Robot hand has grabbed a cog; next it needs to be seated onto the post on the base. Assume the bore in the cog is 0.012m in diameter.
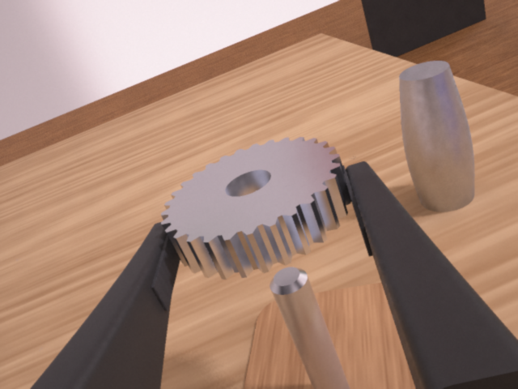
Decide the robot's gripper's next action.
It's lined up and straight, so push it straight on.
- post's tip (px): (286, 276)
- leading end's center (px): (261, 217)
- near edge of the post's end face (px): (289, 284)
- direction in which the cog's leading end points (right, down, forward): [0.33, 0.83, 0.46]
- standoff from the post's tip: 20.4 mm
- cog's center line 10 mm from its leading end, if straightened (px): (248, 184)
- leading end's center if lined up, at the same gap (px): (262, 216)
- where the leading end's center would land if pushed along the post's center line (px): (286, 276)
